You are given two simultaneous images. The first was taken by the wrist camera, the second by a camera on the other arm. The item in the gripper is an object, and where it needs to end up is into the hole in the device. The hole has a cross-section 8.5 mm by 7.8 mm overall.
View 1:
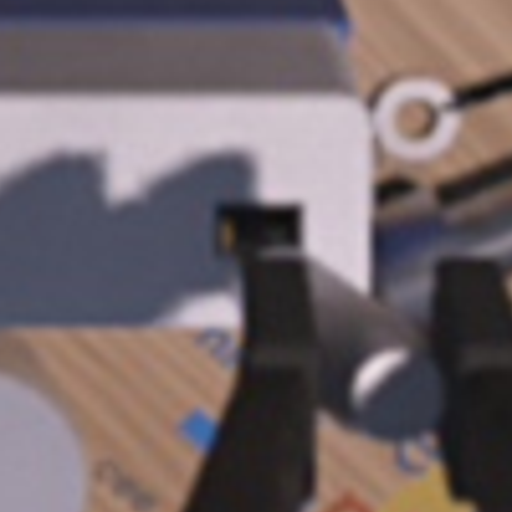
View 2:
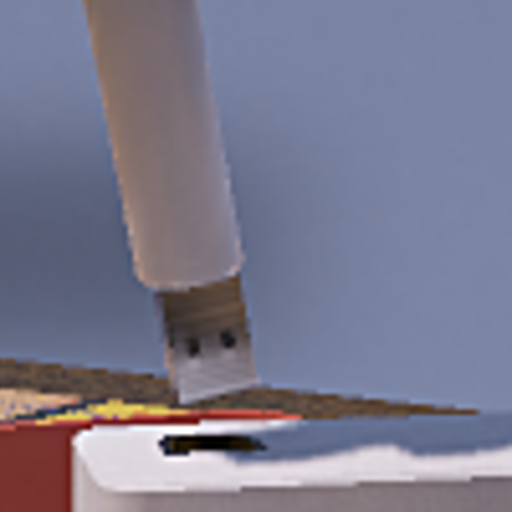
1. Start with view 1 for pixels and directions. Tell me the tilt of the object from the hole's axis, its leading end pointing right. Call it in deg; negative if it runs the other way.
-12
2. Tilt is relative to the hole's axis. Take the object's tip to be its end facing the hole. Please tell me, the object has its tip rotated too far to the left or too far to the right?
Too far to the left.
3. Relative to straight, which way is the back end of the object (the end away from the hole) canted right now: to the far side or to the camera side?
Camera side
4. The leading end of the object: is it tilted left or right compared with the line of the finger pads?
left
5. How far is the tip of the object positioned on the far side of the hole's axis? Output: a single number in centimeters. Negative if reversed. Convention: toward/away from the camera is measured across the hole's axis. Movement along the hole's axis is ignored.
0.2
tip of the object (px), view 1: (255, 273)
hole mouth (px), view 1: (259, 242)
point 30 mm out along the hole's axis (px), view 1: (269, 346)
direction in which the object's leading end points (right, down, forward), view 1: [-0.20, -0.14, 0.97]
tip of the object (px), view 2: (212, 385)
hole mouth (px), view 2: (209, 443)
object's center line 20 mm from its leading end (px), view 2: (176, 192)
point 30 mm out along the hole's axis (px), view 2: (207, 136)
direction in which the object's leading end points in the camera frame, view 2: [0.15, 0.88, 0.45]
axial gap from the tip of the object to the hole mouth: 0.6 cm
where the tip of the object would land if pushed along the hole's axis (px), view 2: (212, 439)
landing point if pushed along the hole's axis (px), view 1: (253, 256)
